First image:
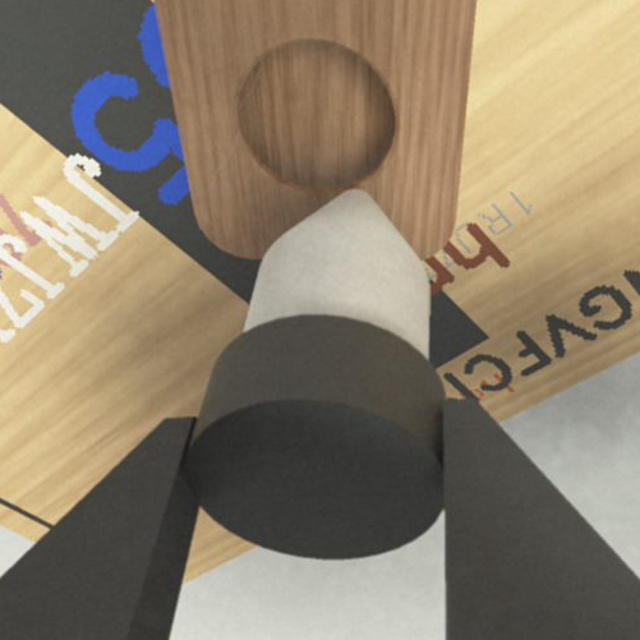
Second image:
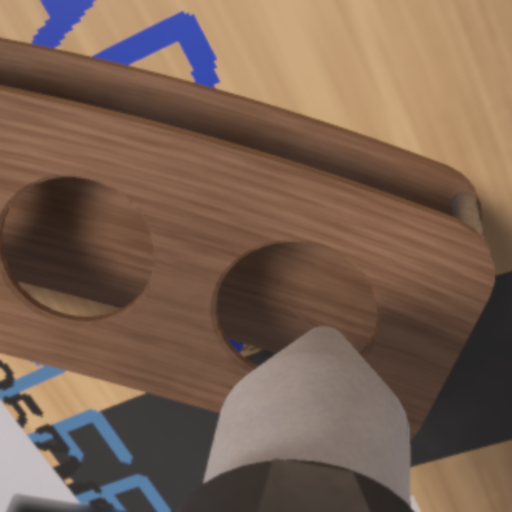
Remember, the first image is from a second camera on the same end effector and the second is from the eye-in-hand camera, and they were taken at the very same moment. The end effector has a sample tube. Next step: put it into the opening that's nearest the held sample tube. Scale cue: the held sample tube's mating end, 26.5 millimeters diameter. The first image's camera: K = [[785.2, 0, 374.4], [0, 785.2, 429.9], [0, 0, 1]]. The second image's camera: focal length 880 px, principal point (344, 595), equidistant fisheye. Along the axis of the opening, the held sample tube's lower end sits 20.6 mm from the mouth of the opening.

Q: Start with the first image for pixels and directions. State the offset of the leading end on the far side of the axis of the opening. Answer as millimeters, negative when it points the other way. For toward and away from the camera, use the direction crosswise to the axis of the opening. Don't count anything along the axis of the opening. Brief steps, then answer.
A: The first image: leading end at (355, 206), opening at (316, 125)
The second image: leading end at (324, 343), opening at (295, 316)
Let g be the gap along the axis, d the offset away from the first image's camera, and s the offset to the right in the first image
s ≈ 9.3 mm
In the first image it looks 11.2 mm out along the axis: 0.47 g + 0.88 d - 0.06 s = 11.2
In the second image it looks 5.3 mm across the axis (right is positive): 0.95 d + 0.33 s = 5.3
Solving: g = 20.6 mm, d = 2.3 mm
Answer: 2.3

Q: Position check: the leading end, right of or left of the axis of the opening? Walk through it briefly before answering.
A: Leading end at (355, 206), opening at (316, 125)
Gap along the axis ≈ 20.6 mm
Pushed straight in, it lands at (362, 146)
Its miss has a component of 49.5 px right
Scale that way ≈ 5.3 px/mm
Offset = 49.5 / 5.3 = 9.3 mm
Answer: right

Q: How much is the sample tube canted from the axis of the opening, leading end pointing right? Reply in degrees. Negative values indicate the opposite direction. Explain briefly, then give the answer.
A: Leading end at (355, 206)
50 mm back along its center line: (326, 417)
If it were straight, that would be at (331, 417)
The difference has a component of 4.7 px left
At about 7.6 px/mm, that's 4.7 / 7.6 = 0.6 mm
Its tail end leans asin(0.6 / 50) = 1° that way, so its leading end points right
Answer: 1
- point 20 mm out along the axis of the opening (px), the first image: (304, 182)
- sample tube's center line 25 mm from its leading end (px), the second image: (313, 441)
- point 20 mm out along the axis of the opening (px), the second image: (284, 376)
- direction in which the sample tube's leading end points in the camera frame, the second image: [0.05, -0.75, 0.66]
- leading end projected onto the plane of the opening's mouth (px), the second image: (331, 283)
